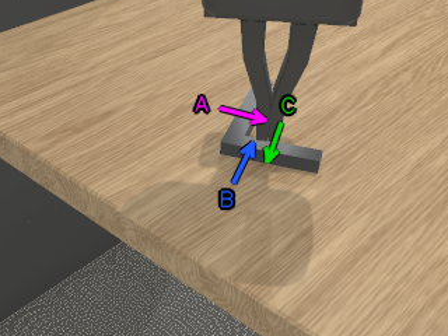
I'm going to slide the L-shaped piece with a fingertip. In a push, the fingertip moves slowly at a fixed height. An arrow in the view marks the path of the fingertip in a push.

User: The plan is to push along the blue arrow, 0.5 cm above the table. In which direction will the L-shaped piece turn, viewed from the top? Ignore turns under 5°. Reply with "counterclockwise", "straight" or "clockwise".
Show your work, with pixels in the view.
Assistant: The push goes from (234, 182) to (252, 143).
In the view, it goes mostly up.
The center of mass is at (258, 128).
The push's line passes through the center of mass.
Pushing up, through the center of mass, slides it with almost no turn.
Answer: straight
